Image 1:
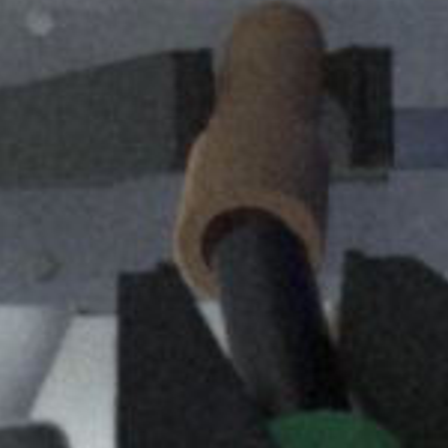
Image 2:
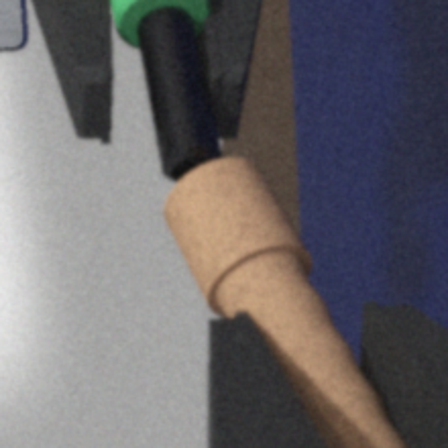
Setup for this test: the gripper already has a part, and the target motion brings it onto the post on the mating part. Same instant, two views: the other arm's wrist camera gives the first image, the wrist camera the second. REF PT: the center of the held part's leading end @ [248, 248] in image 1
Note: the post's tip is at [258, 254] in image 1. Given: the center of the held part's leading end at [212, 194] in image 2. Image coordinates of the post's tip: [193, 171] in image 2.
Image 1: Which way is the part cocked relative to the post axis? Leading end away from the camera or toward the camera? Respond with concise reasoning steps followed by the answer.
Leading end at [248, 248]
30 mm back along its center line: [269, 96]
If it were straight, that would be at [207, 69]
The difference has a component of 37.1 px away from the camera
At about 8.3 px/mm, that's 37.1 / 8.3 = 4.5 mm
Its back end leans asin(4.5 / 30) = 9° that way, so its leading end points toward the camera
So: Toward

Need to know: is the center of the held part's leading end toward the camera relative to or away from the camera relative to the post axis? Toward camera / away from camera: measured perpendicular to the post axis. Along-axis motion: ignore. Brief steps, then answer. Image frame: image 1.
Image 1: leading end at [248, 248], post at [258, 254]
Image 2: leading end at [212, 194], post at [193, 171]
Let g be the gap along the axis, d the offset away from image 1's camera, and s the offset to the right in image 1
s ≈ -0.7 mm
In image 1 it looks 0.7 mm out along the axis: 0.62 g - 0.78 d = 0.7
In image 2 it looks 3.2 mm out along the axis: 0.81 g - 0.51 d + 0.28 s = 3.2
Solving: g = 7.3 mm, d = 4.9 mm
So: Away

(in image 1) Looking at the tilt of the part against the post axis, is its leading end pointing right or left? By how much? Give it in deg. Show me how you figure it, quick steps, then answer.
Leading end at [248, 248]
30 mm back along its center line: [269, 96]
If it were straight, that would be at [207, 69]
The difference has a component of 54.1 px right
At about 10.15 px/mm, that's 54.1 / 10.15 = 5.3 mm
Its back end leans asin(5.3 / 30) = 10° that way, so its leading end points left
So: 10° left
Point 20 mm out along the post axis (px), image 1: [227, 122]
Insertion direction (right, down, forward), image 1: [-0.04, 0.60, -0.80]
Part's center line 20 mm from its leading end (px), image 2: [280, 321]
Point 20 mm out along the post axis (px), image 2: [220, 304]
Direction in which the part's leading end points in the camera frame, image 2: [-0.29, -0.76, 0.59]
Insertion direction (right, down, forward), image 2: [-0.09, -0.85, 0.53]
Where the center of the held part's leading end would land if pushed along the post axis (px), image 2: [202, 147]
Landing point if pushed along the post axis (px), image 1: [260, 299]

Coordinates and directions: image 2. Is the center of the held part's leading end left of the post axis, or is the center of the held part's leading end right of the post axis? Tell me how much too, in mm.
1.7 mm right

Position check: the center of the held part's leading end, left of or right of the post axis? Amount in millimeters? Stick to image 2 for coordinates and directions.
1.7 mm right

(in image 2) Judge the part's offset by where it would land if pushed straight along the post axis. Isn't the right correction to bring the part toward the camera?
No

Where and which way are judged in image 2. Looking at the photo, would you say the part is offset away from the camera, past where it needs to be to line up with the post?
No
